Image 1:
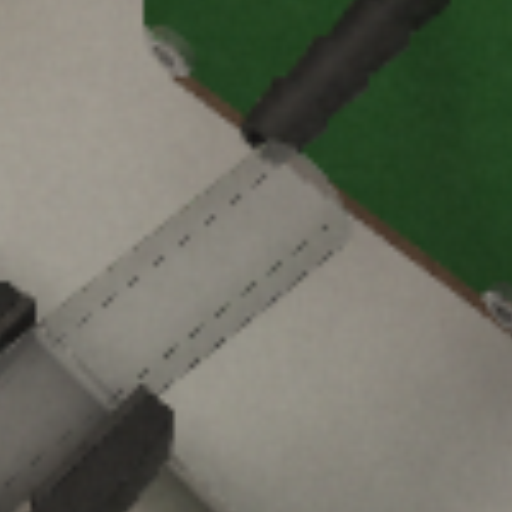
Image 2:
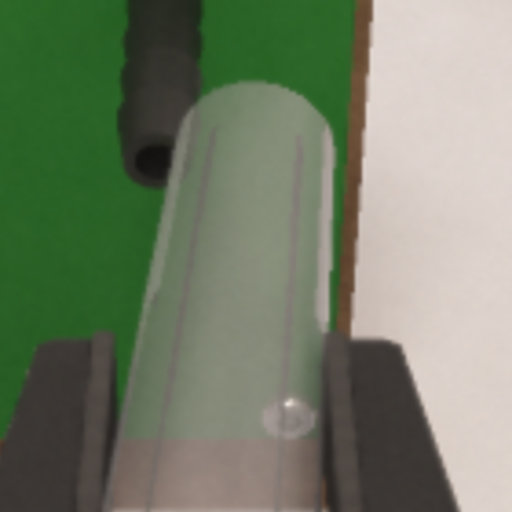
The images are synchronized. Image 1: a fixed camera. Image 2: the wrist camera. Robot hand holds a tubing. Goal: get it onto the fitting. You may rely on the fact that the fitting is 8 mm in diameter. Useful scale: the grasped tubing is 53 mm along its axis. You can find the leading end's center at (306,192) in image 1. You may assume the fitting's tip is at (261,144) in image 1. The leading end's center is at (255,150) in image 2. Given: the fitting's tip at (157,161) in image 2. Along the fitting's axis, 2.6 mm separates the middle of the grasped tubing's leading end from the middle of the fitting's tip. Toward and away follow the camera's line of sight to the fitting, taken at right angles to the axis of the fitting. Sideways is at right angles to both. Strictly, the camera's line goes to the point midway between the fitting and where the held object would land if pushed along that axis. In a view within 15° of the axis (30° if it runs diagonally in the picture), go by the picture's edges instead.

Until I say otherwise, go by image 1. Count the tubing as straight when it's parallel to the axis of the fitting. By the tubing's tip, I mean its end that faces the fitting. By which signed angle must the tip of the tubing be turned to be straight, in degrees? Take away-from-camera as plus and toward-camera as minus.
-4.0°
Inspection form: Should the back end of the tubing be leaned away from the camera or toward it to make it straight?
The back end should be leaned 4.0° away from the camera.
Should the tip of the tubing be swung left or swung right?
It should be swung left.
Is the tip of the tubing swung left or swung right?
It's swung right.
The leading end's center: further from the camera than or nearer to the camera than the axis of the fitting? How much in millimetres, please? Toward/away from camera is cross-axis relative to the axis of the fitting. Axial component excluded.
6.0 mm nearer
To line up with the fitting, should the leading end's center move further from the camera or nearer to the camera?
further
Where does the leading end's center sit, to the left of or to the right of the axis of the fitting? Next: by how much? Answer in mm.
7.1 mm right
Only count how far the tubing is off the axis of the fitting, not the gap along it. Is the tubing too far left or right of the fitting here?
right
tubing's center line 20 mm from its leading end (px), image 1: (171,301)
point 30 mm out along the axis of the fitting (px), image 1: (74,333)
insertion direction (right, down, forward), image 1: [0.63, -0.68, 0.37]
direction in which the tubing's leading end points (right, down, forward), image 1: [0.68, -0.58, 0.44]
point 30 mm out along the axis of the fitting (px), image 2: (144,400)
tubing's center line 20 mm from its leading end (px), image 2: (239,281)
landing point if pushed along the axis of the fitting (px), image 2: (254,132)
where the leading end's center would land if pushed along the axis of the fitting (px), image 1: (322,176)
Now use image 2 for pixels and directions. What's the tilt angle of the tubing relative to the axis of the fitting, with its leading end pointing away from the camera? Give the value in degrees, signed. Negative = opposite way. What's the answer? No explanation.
5.9
